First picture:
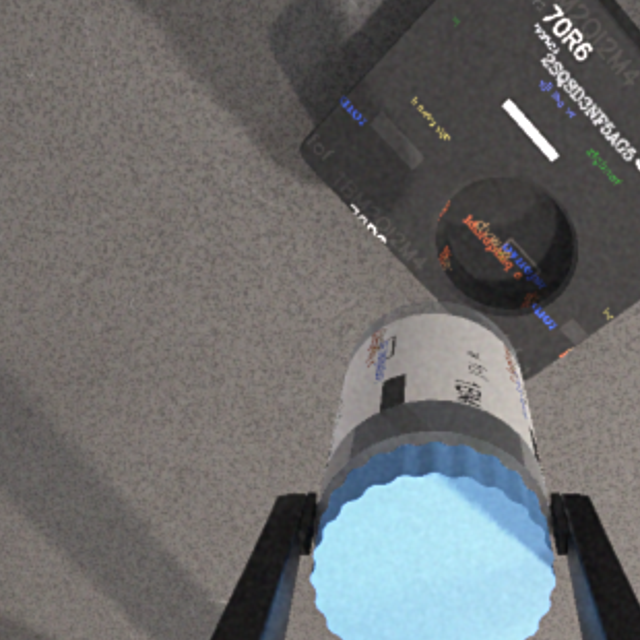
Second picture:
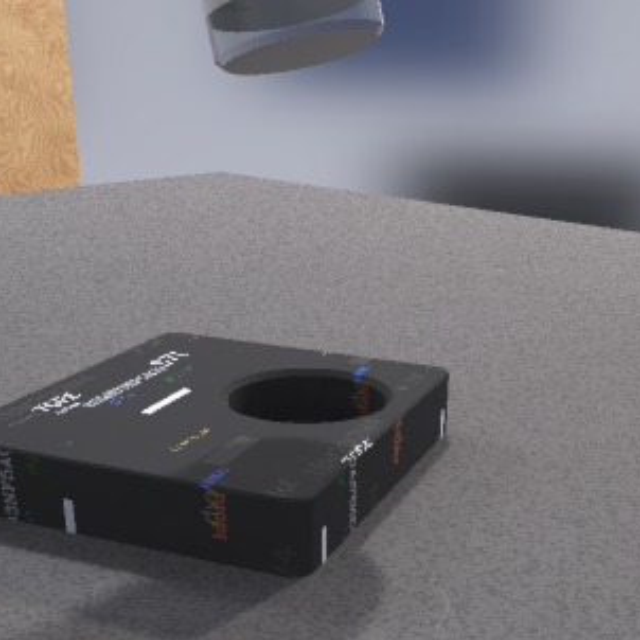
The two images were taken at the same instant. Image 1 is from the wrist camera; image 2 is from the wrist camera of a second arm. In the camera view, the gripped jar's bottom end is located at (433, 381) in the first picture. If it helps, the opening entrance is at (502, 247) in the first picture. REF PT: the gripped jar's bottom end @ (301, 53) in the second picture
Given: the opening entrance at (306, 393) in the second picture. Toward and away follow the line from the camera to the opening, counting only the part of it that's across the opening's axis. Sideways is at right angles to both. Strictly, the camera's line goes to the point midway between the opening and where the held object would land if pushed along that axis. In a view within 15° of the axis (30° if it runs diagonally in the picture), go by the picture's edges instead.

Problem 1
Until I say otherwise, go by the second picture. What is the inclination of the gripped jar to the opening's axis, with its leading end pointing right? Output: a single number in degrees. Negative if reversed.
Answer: 12
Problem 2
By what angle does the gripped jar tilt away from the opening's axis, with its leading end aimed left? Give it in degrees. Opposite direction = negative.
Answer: -12
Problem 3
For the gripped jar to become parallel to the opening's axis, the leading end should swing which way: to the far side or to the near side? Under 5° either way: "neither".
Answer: Far side
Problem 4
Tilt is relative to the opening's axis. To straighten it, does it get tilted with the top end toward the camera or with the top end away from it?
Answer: Top toward
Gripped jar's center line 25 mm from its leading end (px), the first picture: (433, 421)
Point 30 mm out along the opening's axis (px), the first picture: (483, 282)
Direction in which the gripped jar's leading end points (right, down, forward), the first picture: [0.00, -0.42, 0.91]
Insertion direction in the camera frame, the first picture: [0.26, -0.52, 0.82]
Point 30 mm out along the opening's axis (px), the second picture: (306, 296)
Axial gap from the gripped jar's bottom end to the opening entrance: 95.4 mm
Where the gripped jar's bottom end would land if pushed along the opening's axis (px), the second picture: (304, 392)
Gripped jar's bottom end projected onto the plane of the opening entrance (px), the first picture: (505, 247)
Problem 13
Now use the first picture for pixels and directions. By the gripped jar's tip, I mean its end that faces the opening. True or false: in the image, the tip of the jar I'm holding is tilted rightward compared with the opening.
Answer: False
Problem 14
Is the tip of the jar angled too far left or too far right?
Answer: Too far left
